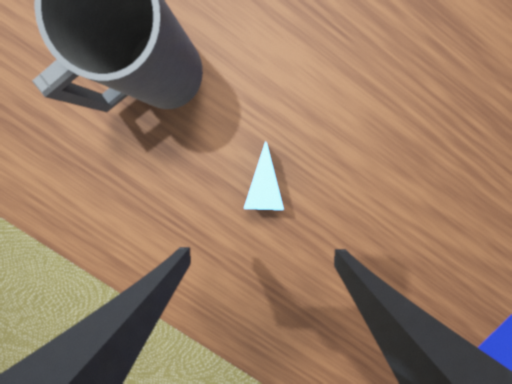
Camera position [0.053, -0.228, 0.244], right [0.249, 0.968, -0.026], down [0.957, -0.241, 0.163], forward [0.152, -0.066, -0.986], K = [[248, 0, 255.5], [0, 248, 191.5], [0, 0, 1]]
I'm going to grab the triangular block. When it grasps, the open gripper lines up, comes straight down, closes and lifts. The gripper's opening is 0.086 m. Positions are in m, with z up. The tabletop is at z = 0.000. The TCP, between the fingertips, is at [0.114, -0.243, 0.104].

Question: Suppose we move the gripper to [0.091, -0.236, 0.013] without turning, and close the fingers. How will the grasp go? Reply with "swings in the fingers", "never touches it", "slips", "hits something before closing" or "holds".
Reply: holds

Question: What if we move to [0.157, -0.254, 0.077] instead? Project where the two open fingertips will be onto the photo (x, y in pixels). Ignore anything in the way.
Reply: [204, 296] and [321, 298]

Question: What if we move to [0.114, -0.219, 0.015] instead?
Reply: [241, 210] and [332, 211]
